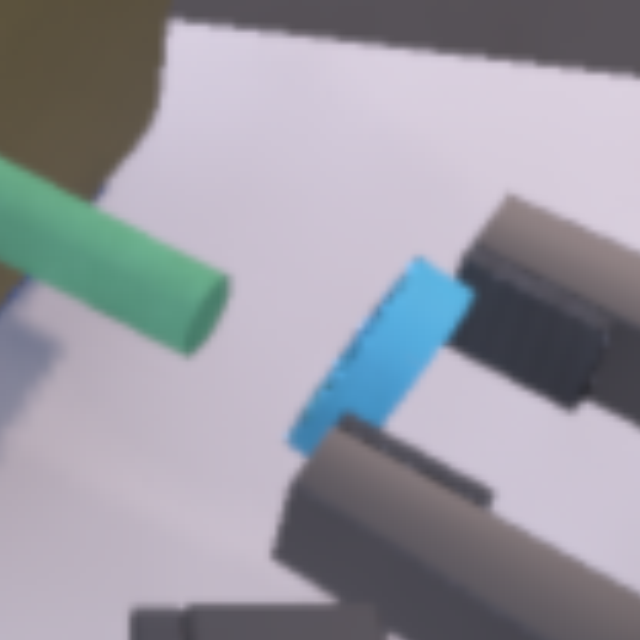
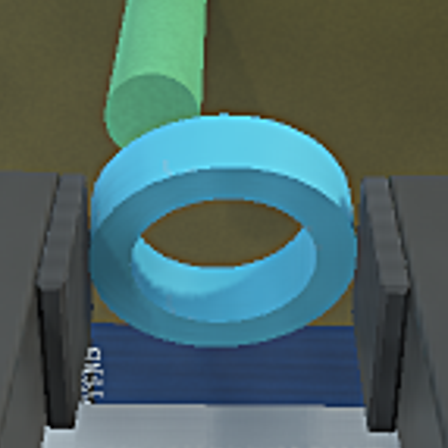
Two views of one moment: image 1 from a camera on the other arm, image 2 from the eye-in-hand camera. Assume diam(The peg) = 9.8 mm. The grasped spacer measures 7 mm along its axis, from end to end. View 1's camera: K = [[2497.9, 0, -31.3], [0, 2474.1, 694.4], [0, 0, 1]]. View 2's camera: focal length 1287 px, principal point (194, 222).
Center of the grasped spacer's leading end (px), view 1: (350, 349)
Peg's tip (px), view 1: (207, 317)
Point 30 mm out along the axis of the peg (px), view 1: (457, 446)
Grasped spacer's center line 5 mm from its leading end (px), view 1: (388, 376)
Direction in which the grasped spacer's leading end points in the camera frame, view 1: [-0.82, -0.57, -0.01]
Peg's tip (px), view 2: (152, 117)
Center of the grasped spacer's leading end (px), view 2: (220, 209)
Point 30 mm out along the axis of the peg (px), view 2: (133, 272)
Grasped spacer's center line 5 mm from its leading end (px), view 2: (222, 248)
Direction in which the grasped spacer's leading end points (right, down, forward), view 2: [-0.03, -0.73, 0.69]
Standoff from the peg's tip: 13.8 mm
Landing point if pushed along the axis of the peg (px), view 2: (221, 144)
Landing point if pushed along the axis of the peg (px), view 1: (239, 292)

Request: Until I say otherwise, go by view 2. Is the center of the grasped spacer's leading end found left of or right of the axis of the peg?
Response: Right

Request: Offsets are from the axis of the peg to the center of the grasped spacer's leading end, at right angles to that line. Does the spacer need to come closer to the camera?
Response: Yes.

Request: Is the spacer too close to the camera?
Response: No.

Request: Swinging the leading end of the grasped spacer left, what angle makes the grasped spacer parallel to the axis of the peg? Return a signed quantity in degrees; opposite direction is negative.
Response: -4.2

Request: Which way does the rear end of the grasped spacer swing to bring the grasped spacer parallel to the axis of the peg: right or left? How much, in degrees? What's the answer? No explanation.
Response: Left, 4.2 deg

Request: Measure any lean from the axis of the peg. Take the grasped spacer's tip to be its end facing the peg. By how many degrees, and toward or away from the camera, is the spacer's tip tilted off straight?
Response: 16.7 degrees, toward the camera.

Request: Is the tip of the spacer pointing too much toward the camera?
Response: Yes

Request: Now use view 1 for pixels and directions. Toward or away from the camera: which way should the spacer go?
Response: Toward the camera

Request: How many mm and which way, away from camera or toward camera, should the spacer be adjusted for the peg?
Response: 6.6 mm toward the camera.
